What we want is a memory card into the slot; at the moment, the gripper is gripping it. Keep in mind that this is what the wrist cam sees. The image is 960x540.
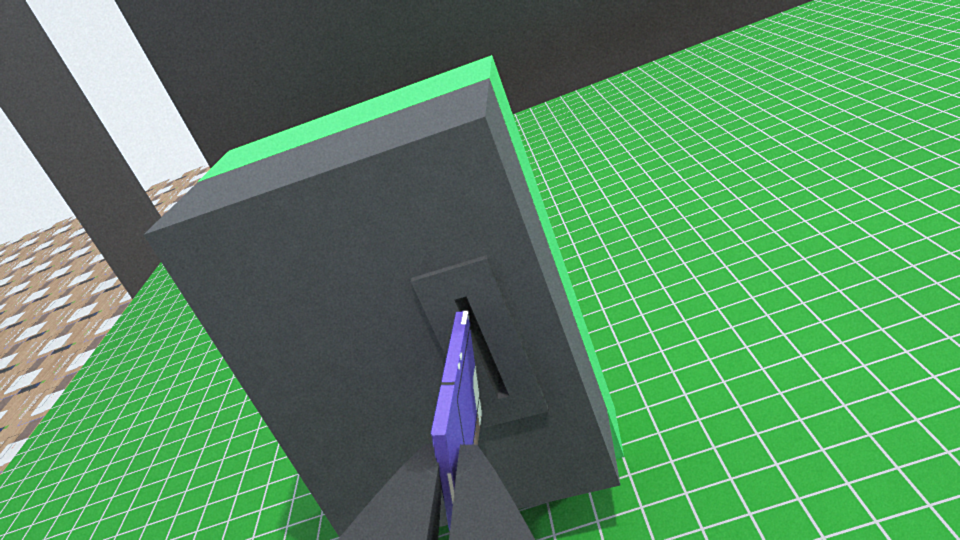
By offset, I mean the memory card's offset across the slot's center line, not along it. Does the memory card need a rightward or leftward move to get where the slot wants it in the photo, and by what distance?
Rightward, 2 mm

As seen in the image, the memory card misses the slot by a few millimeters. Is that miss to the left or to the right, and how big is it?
To the left, 2 mm

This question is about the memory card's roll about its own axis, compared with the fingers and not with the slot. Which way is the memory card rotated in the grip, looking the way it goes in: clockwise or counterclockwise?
counterclockwise

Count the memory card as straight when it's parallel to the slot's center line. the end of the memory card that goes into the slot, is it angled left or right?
right

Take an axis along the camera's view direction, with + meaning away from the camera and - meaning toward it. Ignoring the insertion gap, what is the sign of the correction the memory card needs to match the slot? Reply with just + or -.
-

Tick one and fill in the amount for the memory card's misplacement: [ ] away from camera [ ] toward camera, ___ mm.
Away from camera, 2 mm

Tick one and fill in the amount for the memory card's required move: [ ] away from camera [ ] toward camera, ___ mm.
Toward camera, 2 mm

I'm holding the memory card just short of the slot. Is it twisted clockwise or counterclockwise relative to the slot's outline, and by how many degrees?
Clockwise, 14 degrees.

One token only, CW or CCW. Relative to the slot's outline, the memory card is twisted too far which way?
CW

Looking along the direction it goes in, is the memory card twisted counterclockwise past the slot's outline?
No.
